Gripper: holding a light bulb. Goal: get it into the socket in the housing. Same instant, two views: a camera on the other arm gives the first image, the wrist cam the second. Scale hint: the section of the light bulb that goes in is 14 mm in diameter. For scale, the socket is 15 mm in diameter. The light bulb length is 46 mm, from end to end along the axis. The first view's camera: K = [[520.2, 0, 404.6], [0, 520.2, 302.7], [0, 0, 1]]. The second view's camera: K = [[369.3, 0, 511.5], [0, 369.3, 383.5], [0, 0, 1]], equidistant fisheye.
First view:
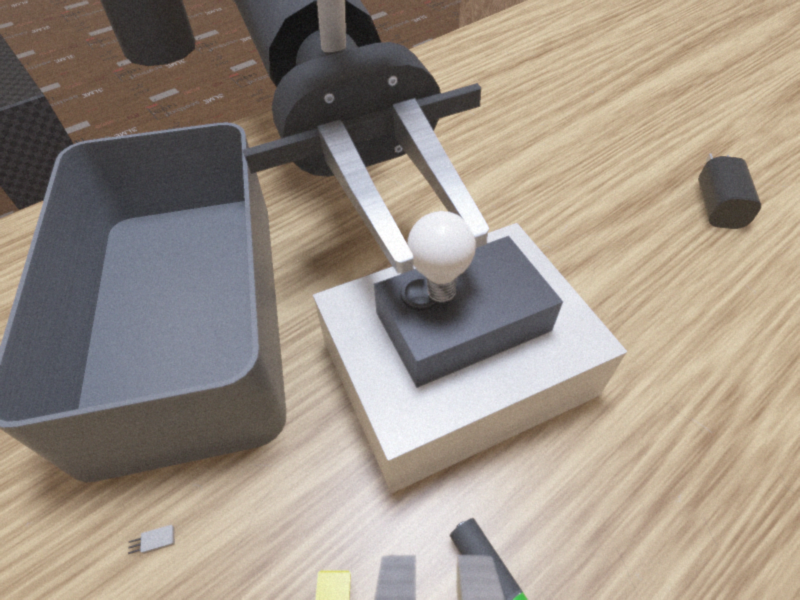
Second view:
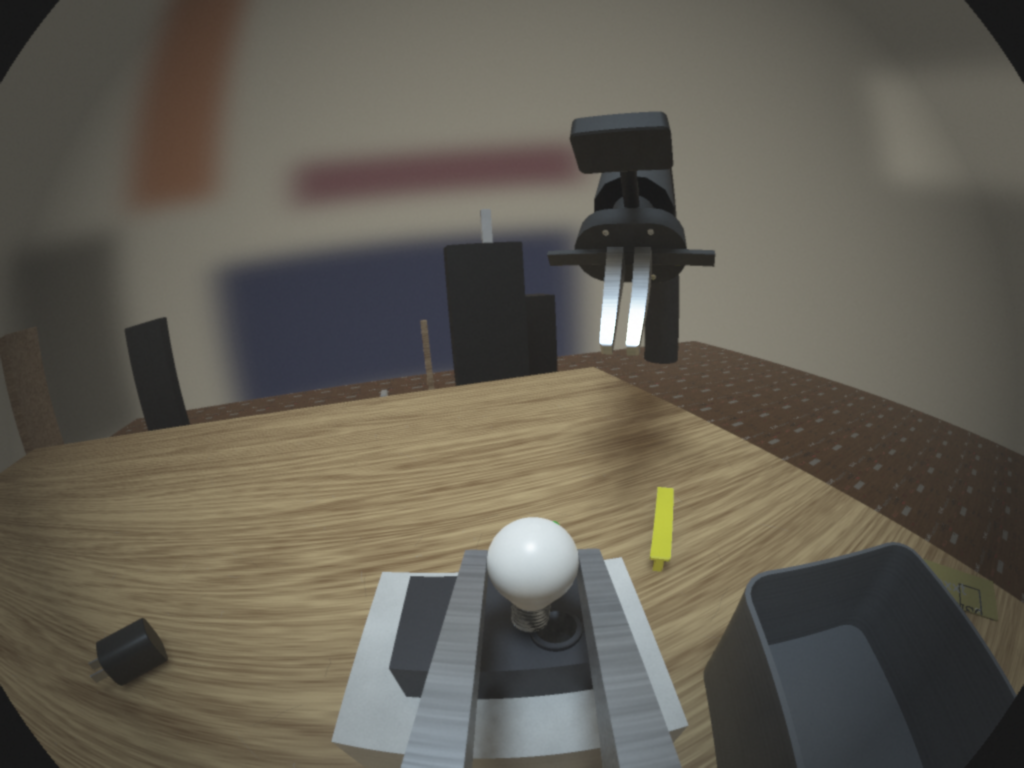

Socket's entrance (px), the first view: [420, 290]
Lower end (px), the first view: [441, 291]
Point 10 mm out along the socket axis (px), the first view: [420, 277]
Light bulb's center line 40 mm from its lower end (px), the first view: [441, 231]
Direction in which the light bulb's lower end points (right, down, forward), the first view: [0.06, 0.60, 0.80]
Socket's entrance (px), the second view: [556, 626]
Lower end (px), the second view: [530, 618]
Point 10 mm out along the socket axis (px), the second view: [556, 610]
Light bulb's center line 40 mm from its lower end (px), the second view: [533, 541]
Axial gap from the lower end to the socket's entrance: 0.5 mm
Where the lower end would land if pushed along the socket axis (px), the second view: [530, 619]
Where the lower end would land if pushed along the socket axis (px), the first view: [441, 291]
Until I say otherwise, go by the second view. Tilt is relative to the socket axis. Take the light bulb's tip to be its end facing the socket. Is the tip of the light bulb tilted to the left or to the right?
The tip is tilted to the left.
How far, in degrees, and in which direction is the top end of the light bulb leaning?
3° to the right
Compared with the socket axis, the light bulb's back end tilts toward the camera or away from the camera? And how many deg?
0°
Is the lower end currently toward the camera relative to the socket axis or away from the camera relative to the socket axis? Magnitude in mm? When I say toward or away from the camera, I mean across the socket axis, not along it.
Away, 3.9 mm
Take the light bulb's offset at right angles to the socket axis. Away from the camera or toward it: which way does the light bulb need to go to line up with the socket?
toward
